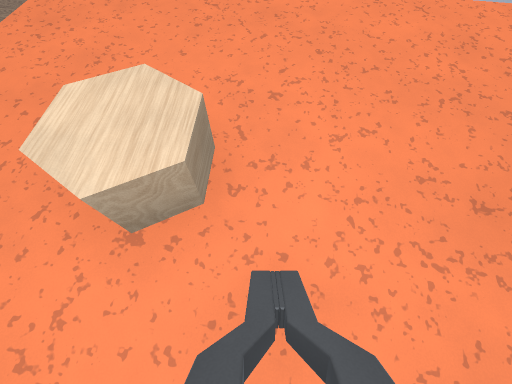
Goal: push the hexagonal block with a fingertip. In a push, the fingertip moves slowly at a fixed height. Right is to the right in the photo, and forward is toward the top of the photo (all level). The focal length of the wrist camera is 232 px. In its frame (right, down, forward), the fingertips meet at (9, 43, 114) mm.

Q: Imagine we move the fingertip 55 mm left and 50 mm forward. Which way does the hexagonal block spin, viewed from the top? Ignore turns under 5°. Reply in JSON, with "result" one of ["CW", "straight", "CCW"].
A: {"result": "straight"}

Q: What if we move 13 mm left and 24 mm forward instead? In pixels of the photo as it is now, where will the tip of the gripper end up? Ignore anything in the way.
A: (248, 232)

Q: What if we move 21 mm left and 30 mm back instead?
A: (228, 353)

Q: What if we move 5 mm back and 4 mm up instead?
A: (275, 290)
